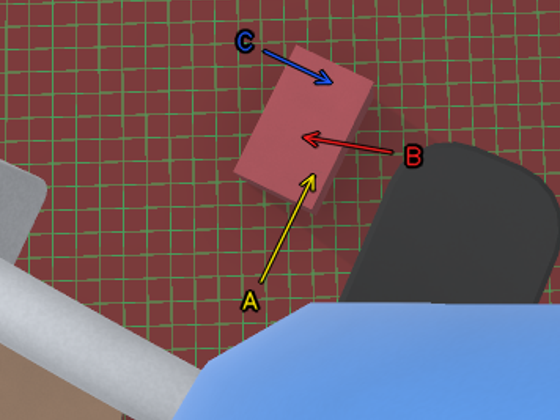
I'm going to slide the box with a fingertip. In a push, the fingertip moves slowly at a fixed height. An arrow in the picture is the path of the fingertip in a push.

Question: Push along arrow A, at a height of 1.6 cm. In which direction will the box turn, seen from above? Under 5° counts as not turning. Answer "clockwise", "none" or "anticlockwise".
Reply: anticlockwise

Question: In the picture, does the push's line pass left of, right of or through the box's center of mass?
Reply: Right of it

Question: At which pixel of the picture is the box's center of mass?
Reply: [306, 133]

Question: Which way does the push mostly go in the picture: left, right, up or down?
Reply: up

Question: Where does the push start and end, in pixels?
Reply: From [261, 281] to [312, 176]
